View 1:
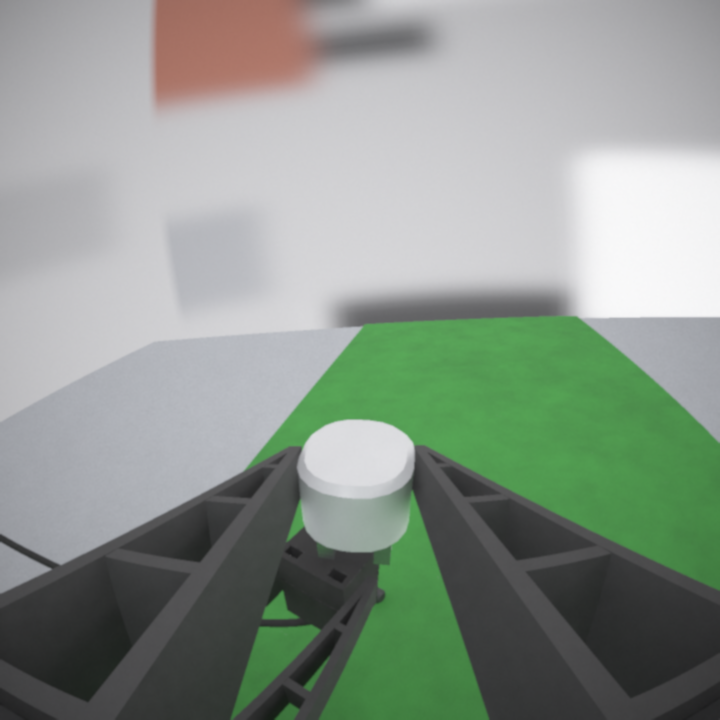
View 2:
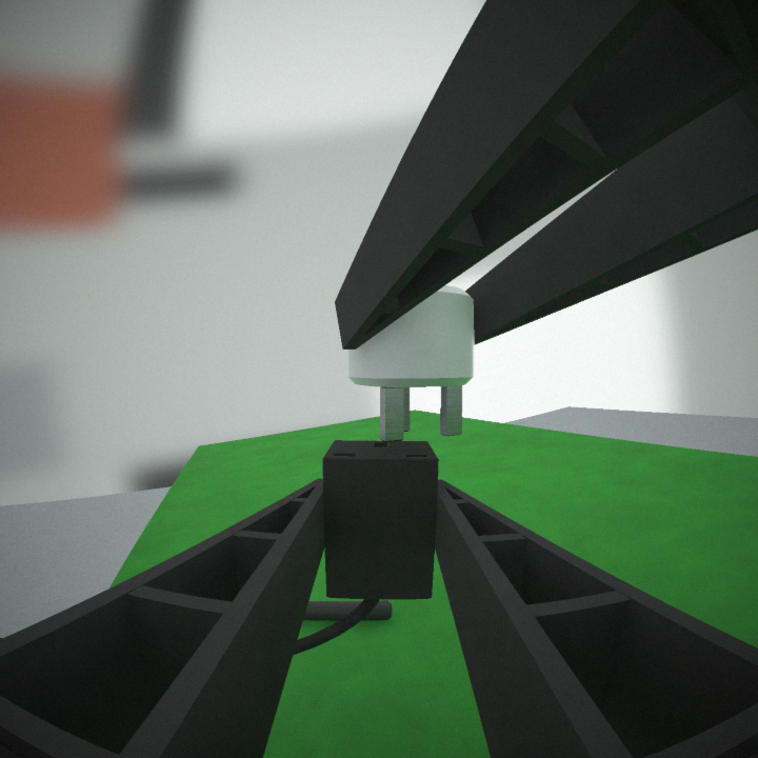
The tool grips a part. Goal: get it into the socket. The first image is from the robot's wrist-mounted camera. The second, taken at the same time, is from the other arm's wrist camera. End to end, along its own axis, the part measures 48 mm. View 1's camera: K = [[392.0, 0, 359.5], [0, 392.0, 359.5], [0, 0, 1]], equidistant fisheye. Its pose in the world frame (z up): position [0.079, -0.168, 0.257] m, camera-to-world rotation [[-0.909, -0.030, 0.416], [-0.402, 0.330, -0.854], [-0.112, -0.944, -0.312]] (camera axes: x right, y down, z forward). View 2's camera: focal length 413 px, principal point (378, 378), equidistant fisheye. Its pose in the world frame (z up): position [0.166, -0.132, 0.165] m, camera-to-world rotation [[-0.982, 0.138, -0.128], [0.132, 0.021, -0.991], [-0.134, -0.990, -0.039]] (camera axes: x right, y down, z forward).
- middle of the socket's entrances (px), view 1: (328, 549)
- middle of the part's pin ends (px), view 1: (358, 541)
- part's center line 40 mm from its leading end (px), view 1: (357, 467)
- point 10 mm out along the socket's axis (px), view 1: (327, 533)
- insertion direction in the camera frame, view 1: [-0.02, 0.93, 0.38]
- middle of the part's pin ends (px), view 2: (409, 433)
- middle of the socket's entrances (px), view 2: (380, 448)
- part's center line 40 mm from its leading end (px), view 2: (408, 317)
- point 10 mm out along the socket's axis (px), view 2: (381, 418)
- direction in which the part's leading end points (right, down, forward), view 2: [0.01, 1.00, 0.04]
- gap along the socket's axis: 0.38 cm
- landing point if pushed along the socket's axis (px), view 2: (409, 444)
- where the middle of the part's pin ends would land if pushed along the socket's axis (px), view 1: (357, 547)

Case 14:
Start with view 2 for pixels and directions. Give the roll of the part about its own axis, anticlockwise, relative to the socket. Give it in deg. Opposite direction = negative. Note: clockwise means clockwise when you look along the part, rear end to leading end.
23

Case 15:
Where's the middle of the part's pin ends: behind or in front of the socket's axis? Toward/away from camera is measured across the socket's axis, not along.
behind

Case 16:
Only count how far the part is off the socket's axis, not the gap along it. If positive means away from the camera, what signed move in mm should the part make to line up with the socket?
-7.9 mm

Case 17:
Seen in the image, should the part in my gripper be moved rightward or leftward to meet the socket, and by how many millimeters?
Leftward, 9.5 mm

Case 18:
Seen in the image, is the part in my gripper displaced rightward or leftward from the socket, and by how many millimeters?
Rightward, 9.5 mm
